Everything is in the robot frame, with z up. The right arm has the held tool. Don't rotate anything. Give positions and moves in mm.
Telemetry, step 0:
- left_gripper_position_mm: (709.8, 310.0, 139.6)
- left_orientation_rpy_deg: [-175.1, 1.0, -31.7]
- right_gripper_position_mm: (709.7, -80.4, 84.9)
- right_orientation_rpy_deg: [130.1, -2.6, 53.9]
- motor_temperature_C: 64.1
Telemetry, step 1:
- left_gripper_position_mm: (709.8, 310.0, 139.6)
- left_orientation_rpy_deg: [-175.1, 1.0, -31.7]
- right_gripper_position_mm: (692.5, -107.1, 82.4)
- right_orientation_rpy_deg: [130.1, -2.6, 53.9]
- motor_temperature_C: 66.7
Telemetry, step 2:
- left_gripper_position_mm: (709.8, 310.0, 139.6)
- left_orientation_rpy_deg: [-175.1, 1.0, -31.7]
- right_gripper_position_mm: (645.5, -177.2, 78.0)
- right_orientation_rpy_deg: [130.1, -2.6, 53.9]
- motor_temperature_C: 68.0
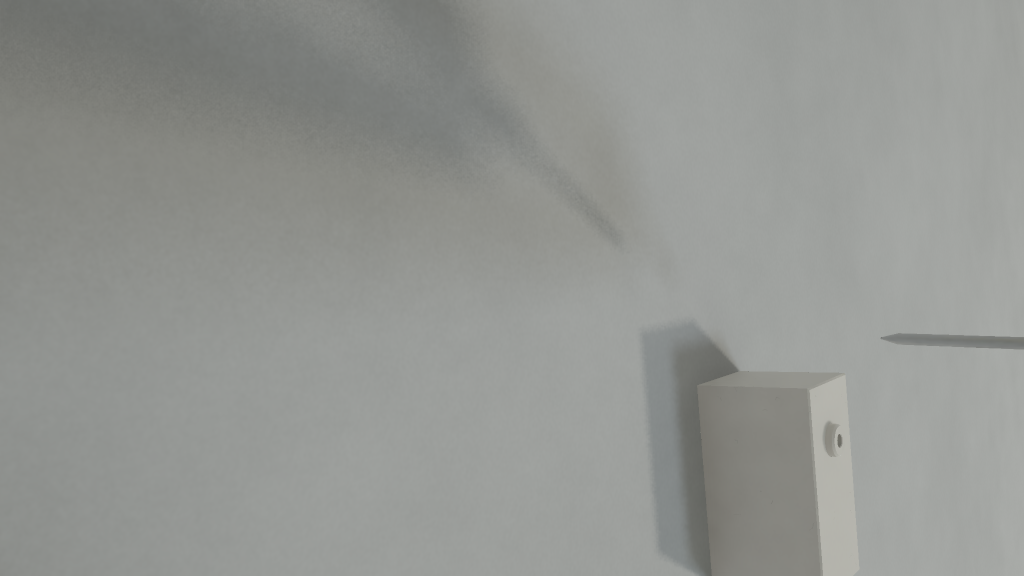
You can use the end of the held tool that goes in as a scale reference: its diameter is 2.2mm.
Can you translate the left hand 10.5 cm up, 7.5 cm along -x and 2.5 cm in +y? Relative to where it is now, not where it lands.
(-75.0, 25.0, 105.0)

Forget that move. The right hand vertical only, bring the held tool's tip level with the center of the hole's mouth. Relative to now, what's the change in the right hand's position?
(0.0, 0.0, -9.9)
